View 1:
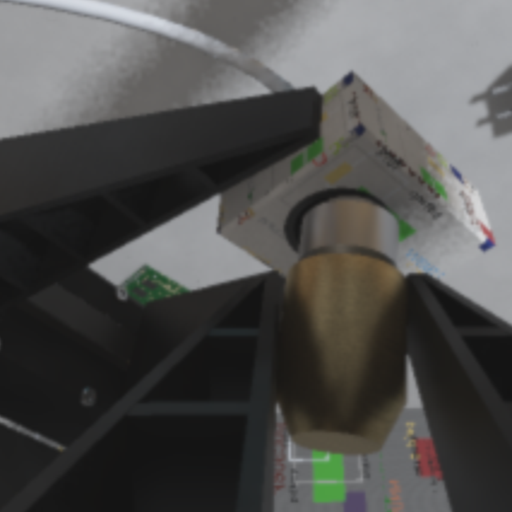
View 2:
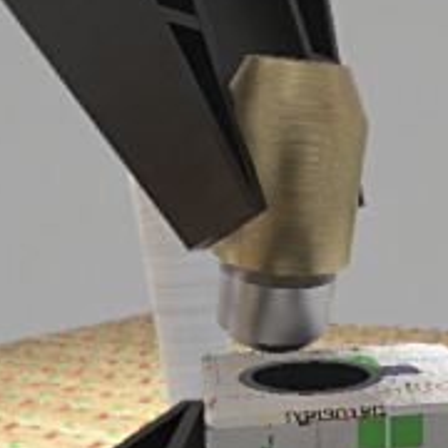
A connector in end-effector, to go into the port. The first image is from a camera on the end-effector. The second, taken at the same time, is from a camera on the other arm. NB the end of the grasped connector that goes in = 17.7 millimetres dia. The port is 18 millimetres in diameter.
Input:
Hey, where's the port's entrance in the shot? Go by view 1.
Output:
[338, 228]
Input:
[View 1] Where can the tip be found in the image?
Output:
[351, 215]
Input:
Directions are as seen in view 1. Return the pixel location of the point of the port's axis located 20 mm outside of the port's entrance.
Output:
[346, 308]
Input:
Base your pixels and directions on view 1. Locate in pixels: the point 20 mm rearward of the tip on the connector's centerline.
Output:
[344, 315]
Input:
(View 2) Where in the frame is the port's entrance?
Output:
[310, 375]
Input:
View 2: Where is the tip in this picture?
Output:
[271, 335]
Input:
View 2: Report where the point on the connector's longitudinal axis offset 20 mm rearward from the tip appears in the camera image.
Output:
[283, 212]
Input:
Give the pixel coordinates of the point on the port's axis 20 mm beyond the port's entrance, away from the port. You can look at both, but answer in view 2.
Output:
[308, 241]
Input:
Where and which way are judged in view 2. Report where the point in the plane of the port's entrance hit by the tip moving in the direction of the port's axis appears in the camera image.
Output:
[272, 366]
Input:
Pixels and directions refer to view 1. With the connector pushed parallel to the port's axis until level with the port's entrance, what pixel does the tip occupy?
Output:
[349, 197]
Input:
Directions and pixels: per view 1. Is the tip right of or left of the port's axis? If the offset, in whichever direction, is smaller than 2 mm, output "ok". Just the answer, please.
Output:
right
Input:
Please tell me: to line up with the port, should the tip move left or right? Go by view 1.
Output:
left
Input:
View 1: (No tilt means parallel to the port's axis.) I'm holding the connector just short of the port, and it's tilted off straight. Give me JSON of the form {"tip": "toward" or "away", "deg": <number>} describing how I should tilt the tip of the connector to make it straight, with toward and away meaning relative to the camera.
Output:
{"tip": "away", "deg": 13}
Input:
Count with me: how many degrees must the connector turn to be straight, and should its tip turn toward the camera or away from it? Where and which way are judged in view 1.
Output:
13 degrees, away from the camera.
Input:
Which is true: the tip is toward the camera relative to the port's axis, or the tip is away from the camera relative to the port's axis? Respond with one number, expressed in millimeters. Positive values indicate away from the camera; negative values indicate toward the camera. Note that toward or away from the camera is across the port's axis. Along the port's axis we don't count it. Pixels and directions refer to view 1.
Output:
-8.2
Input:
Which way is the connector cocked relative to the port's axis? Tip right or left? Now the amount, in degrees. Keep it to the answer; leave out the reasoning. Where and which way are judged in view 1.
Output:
9 degrees right
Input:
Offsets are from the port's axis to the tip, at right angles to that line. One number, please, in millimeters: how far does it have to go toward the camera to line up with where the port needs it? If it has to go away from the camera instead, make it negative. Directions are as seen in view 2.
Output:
+6.3 mm
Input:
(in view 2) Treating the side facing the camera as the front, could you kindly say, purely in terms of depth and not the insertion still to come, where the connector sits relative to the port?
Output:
Behind it
